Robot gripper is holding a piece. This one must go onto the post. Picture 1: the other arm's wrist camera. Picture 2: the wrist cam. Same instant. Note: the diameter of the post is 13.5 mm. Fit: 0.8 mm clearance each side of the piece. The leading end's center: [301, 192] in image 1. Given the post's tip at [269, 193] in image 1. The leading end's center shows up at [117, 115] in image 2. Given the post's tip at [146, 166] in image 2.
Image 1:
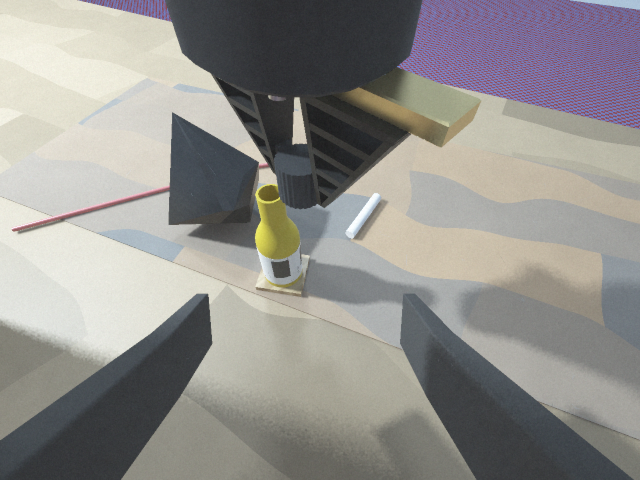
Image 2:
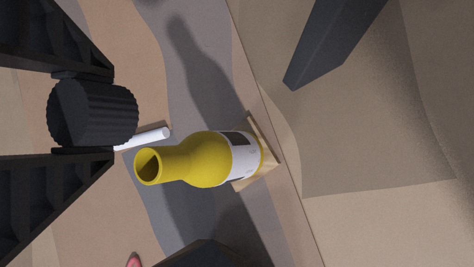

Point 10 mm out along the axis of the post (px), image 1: [266, 177]
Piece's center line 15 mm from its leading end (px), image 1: [300, 165]
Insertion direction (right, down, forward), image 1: [0.00, 0.60, 0.80]
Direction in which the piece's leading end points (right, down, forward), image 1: [0.00, 0.60, 0.80]
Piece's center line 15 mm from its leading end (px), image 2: [76, 113]
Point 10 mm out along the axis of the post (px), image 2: [124, 168]
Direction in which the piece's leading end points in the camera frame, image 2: [0.49, 0.00, 0.87]
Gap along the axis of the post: 8.5 mm
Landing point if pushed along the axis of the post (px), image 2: [136, 116]
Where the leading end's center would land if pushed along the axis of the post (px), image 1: [302, 205]

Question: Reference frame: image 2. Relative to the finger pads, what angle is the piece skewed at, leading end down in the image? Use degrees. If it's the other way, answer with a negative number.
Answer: 0

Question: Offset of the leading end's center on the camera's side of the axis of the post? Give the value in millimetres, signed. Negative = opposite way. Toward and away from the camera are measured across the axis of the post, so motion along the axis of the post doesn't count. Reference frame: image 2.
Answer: -4.4

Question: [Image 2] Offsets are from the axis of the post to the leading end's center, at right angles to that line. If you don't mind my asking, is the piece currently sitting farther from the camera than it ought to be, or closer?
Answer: farther

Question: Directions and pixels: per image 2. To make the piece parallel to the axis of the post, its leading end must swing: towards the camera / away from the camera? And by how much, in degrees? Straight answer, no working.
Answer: 0°
